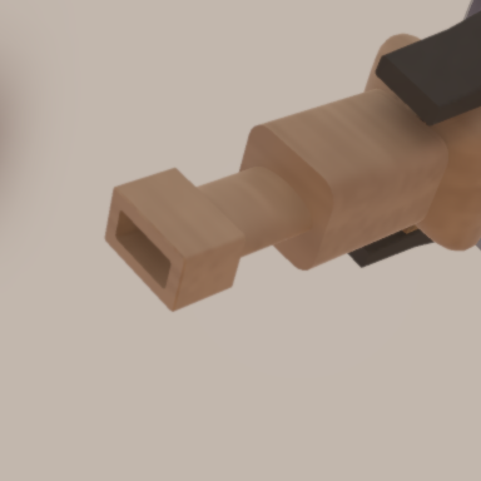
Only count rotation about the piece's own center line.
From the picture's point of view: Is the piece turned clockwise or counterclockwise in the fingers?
counterclockwise
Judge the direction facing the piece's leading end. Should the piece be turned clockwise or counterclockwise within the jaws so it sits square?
clockwise
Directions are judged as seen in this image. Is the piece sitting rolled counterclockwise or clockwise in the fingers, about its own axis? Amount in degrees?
counterclockwise, 5°
